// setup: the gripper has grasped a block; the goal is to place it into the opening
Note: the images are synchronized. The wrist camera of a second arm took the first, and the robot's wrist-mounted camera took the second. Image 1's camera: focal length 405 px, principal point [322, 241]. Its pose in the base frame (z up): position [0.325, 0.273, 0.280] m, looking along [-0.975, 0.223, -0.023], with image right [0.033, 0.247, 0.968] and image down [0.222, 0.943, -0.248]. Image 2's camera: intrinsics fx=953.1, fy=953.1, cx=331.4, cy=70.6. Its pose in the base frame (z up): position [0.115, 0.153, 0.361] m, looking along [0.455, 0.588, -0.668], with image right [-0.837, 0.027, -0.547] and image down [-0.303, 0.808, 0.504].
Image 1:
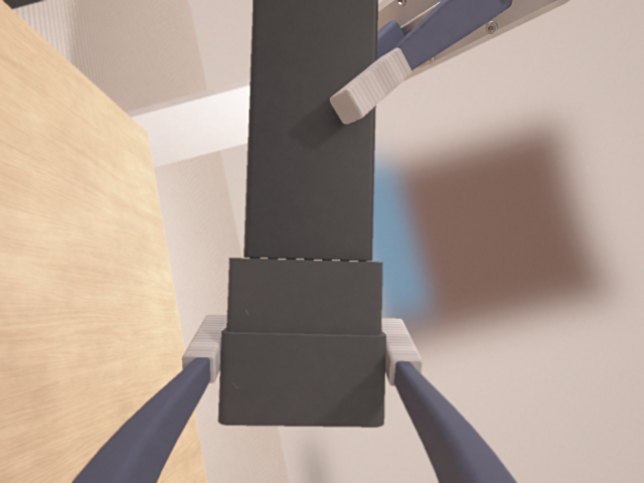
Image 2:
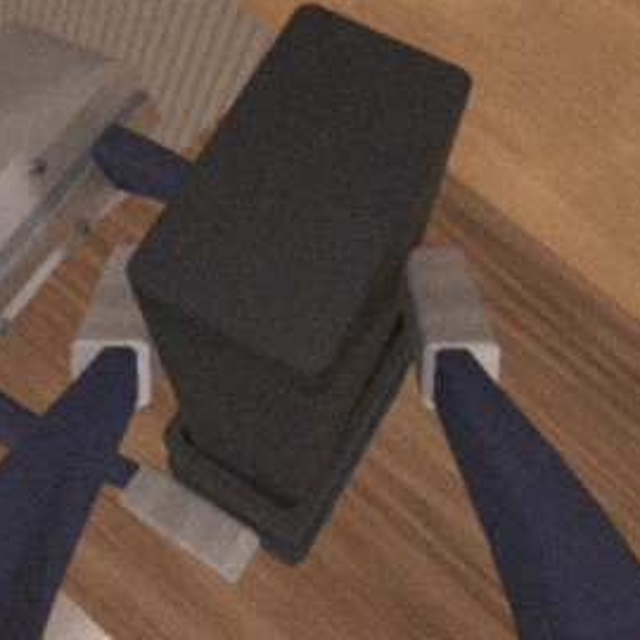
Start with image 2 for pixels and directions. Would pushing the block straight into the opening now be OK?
No. Roll the block 4.4° clockwise, as seen from its back end. Then push it straight in.
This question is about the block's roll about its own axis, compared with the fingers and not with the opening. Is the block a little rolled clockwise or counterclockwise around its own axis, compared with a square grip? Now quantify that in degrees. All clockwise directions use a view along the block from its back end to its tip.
clockwise, 27.4°
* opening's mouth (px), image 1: [306, 259]
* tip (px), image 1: [306, 259]
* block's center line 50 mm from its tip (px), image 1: [310, 119]
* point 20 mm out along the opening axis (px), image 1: [308, 203]
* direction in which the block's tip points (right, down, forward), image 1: [-0.03, 1.00, -0.04]
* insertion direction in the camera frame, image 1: [-0.03, 1.00, -0.04]
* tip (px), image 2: [299, 372]
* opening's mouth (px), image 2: [298, 371]
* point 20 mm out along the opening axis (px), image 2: [300, 341]
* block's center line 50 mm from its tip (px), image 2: [304, 284]
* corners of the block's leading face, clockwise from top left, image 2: [295, 252], [402, 306], [304, 509], [187, 443]
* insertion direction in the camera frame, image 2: [-0.04, 0.53, 0.85]
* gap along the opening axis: 0.02 cm
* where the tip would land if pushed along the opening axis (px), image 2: [299, 372]
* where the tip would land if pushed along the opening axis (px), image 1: [306, 259]
